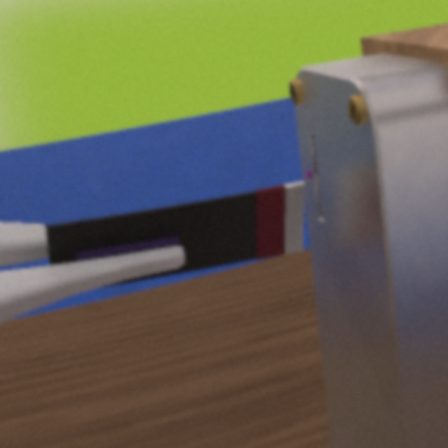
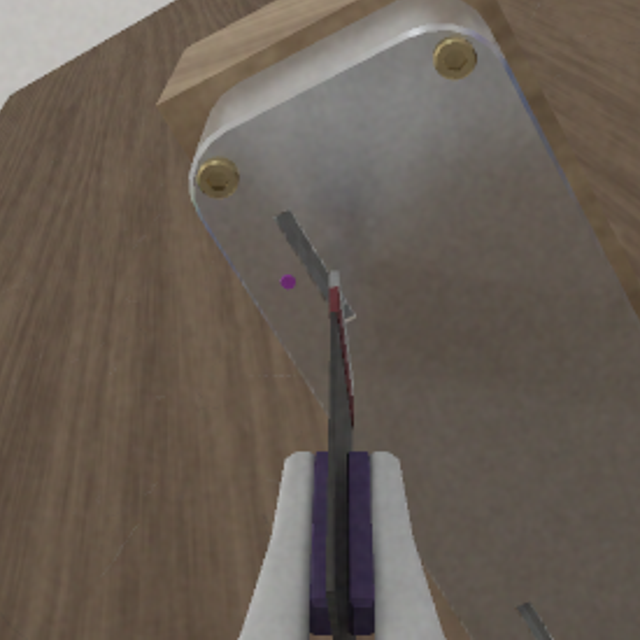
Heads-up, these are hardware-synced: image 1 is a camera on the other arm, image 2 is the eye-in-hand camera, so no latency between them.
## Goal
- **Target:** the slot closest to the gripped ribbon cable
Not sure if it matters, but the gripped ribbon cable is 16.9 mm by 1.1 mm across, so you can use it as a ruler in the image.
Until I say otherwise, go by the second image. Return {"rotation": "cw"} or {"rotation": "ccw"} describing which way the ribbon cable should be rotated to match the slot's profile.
{"rotation": "ccw"}
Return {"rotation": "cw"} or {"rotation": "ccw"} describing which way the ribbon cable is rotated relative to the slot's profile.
{"rotation": "cw"}
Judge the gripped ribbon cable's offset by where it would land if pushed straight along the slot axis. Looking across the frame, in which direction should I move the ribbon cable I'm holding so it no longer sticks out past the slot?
To the left.
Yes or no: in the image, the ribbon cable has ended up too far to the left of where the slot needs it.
No
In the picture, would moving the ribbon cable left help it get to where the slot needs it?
Yes
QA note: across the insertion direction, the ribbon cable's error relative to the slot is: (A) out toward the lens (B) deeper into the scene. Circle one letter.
B
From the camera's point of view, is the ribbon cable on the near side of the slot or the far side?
The far side.
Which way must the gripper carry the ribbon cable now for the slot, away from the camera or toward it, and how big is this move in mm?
Toward the camera, 6.7 mm.
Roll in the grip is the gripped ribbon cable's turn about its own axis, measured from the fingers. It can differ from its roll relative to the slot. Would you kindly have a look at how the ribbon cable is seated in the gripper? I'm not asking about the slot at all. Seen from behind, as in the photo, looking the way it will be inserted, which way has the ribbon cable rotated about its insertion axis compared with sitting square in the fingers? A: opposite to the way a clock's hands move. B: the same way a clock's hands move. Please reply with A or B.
A
